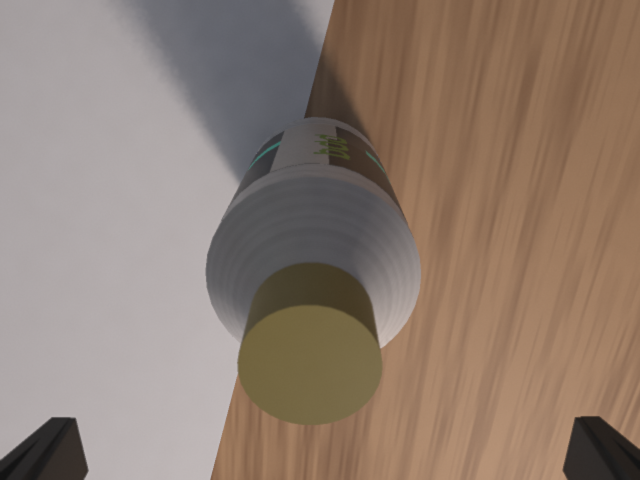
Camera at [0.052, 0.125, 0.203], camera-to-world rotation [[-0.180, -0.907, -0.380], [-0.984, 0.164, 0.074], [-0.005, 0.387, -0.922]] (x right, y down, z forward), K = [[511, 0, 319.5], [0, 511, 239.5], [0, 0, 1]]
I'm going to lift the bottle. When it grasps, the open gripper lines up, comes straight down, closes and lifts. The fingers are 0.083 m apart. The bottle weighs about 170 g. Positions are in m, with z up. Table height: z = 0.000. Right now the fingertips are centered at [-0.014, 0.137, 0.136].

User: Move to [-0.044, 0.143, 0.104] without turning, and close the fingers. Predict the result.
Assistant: The fingers miss it, and close on air.
